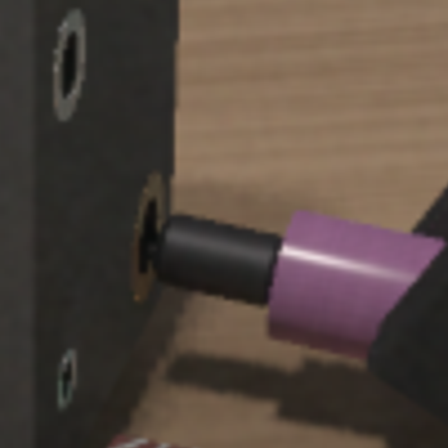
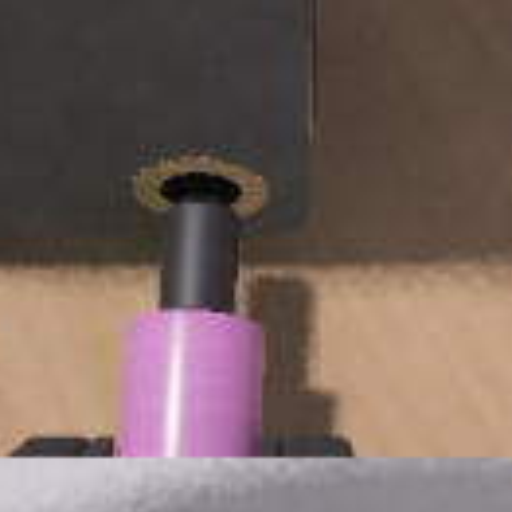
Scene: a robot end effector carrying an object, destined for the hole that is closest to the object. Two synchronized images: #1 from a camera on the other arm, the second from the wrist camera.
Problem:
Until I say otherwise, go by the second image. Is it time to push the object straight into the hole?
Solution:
No. Swing the object's tail end 5° towards the camera, pivoting on its tip. Move the object 1 mm towards the camera. Then slide it straight in.
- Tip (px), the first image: (159, 246)
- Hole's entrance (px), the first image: (147, 237)
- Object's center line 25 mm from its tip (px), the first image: (384, 296)
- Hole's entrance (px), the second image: (200, 191)
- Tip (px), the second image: (203, 206)
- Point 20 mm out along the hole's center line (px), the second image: (193, 365)
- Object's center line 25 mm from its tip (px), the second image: (190, 433)
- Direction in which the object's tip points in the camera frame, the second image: [0.02, -0.95, 0.32]
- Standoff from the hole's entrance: 1 mm
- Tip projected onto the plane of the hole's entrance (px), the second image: (204, 195)
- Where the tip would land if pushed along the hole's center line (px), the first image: (148, 244)
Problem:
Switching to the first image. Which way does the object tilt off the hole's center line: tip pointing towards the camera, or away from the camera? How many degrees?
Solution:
Towards, 1°
